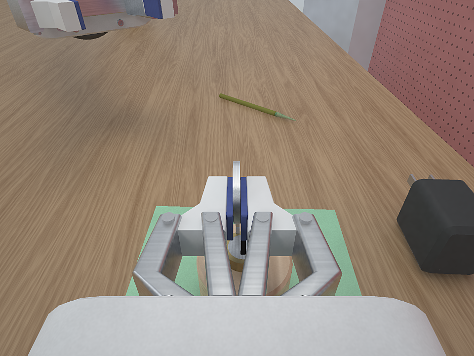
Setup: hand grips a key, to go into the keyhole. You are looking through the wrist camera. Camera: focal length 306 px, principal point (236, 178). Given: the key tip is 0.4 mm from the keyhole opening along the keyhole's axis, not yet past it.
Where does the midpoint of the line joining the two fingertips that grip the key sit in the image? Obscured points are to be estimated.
(237, 189)

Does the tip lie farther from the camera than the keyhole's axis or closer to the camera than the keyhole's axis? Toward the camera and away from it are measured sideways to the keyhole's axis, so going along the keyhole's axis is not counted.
farther

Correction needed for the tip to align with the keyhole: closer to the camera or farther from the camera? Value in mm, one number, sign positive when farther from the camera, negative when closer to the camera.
-8.8

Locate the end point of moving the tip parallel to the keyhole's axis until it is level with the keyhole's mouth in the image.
(237, 232)

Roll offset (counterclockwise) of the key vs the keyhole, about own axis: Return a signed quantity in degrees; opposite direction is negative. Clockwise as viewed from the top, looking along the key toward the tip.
2

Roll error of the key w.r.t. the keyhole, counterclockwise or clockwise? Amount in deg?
counterclockwise, 2°

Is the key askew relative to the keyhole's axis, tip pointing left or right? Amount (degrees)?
right, 1°

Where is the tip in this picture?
(237, 231)

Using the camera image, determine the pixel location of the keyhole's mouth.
(243, 246)

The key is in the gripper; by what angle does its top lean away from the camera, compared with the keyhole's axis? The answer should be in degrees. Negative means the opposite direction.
-10

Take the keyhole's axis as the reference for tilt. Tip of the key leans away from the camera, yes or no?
Yes

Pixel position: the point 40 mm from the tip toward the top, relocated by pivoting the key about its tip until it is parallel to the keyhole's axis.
(238, 166)

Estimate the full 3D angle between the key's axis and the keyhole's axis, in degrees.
10°
